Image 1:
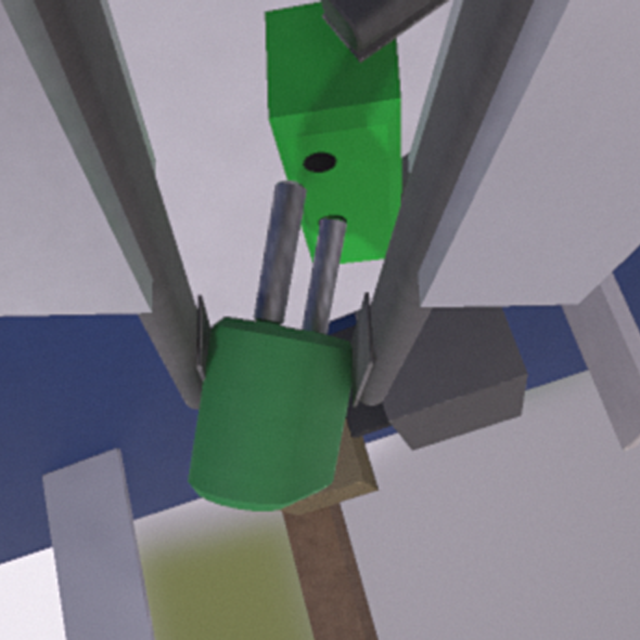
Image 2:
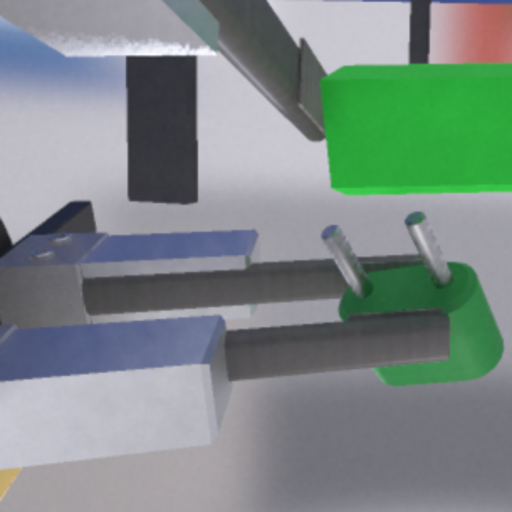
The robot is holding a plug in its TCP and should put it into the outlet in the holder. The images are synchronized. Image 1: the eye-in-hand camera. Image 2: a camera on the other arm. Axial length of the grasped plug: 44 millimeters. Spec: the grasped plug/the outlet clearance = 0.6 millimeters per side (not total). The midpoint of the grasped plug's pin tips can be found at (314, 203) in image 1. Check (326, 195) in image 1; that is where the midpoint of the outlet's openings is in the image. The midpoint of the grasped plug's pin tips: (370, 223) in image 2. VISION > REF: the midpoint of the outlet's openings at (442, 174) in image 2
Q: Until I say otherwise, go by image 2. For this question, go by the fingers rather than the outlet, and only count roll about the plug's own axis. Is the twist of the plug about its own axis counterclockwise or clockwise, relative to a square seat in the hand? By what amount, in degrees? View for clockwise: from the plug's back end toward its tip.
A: counterclockwise, 23.1°
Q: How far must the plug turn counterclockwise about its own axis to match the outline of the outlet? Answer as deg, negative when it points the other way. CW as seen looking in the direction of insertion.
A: -10.9
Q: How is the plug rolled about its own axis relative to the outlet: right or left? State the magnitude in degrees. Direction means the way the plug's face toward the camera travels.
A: left, 10.9°
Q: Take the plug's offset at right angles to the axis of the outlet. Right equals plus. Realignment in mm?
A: 15 mm
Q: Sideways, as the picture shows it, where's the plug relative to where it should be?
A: Too far left
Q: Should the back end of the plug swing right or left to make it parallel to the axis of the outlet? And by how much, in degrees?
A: left, 17.7°
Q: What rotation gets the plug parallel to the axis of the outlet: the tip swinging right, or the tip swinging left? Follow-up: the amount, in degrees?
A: right, 17.7°
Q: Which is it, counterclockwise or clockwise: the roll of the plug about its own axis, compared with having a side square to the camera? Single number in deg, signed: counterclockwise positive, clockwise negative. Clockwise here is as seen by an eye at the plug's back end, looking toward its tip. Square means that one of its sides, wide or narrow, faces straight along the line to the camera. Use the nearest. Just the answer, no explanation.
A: 31.9
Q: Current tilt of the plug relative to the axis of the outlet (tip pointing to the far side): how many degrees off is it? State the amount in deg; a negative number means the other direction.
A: -13.6
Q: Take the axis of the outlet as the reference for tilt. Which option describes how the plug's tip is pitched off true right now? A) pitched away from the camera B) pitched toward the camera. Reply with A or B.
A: B
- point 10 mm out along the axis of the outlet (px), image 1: (329, 247)
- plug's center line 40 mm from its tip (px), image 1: (269, 462)
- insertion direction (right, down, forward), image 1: [-0.03, -0.98, 0.18]
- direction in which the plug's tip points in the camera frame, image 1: [0.17, -0.97, -0.14]
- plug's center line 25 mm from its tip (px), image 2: (413, 305)
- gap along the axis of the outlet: 10 mm
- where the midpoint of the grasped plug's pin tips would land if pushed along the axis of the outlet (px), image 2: (366, 175)
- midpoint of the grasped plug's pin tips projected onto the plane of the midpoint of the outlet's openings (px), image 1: (312, 141)
